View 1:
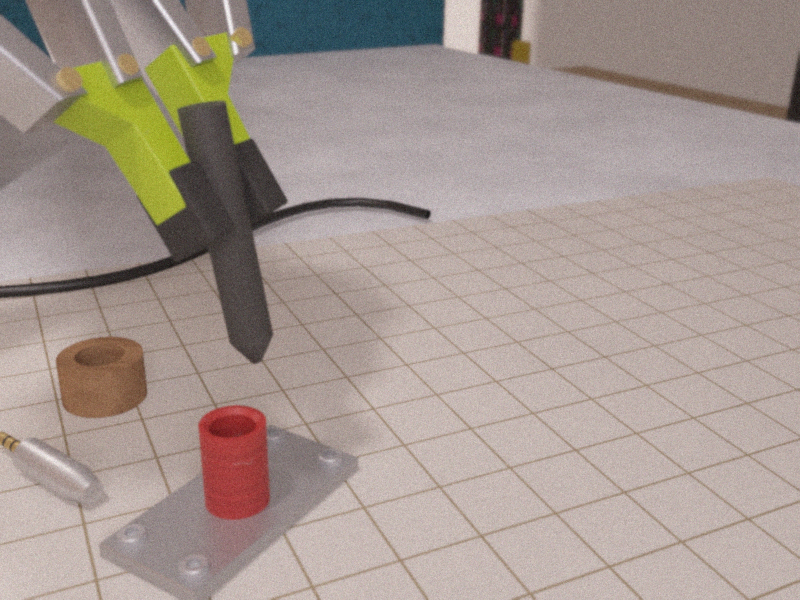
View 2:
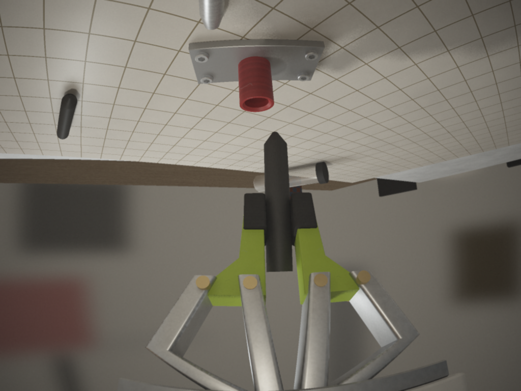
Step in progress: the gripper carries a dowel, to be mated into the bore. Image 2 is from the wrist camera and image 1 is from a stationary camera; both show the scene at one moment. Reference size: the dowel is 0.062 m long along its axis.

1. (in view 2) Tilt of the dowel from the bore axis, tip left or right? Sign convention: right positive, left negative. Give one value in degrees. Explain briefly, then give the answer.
Tip at [274, 132]
50 mm back along its center line: [278, 242]
If it were straight, that would be at [283, 243]
The difference has a component of 4.9 px left
At about 2.39 px/mm, that's 4.9 / 2.39 = 2.1 mm
Its tail end leans asin(2.1 / 50) = 2° that way, so its tip points right
Answer: 2

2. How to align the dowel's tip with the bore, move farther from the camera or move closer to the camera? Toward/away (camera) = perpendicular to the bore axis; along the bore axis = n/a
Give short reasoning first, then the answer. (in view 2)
View 2: tip at [274, 132], bore at [256, 104]
View 1: tip at [256, 361], bore at [232, 422]
Let g be the gap along the axis, d the offset away from view 2's camera, and s the offset to the right in view 2
s ≈ 7.3 mm
In view 2 it looks 13.6 mm out along the axis: 0.89 g + 0.46 d - 0.01 s = 13.6
In view 1 it looks 6.7 mm across the axis (right is positive): 0.79 d + 0.61 s = 6.7
Solving: g = 13.9 mm, d = 2.8 mm
Answer: Closer

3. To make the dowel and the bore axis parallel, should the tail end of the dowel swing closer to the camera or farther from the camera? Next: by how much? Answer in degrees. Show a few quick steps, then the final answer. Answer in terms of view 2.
If it were straight, the dowel would be seen about 69° from end-on
It's seen about 60° from end-on
Its tail end leans 69 - 60 = 9° closer to the camera, so its tip points farther from the camera
Answer: 9 degrees farther
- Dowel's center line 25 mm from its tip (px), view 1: [235, 264]
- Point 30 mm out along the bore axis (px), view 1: [224, 309]
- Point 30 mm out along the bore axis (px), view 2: [261, 165]
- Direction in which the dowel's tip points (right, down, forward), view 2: [-0.02, -0.96, 0.28]
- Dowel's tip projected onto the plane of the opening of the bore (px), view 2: [272, 106]
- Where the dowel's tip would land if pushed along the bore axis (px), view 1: [259, 411]
